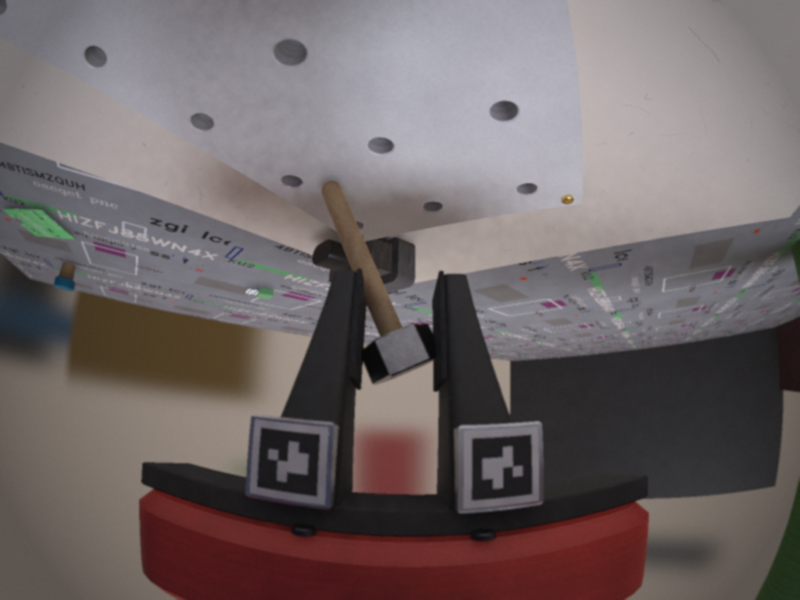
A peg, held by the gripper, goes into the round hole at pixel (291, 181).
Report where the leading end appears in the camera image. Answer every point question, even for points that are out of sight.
(328, 183)
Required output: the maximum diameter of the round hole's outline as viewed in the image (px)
21 px
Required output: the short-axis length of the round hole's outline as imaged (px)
12 px
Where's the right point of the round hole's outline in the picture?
(302, 183)
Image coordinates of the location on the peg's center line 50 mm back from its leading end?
(389, 328)
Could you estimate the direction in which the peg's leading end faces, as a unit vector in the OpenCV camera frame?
[-0.40, -0.88, 0.25]
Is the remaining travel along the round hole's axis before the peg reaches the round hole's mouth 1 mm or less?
yes
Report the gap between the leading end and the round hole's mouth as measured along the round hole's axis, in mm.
0.5 mm
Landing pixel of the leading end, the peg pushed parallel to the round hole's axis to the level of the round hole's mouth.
(328, 182)
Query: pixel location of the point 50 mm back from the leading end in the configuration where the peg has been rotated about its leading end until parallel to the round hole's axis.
(310, 344)
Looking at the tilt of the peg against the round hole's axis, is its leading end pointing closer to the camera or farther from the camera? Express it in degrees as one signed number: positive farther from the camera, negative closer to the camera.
+10.6
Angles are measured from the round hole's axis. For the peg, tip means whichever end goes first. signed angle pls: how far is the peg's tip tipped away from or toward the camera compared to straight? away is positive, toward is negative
+10.6°
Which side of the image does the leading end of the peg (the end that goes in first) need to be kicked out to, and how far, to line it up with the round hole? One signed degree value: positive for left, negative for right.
-22.8°
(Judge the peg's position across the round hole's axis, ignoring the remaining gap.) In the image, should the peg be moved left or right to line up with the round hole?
Left
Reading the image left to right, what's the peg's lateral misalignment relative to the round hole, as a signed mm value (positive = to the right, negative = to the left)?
+11.9 mm
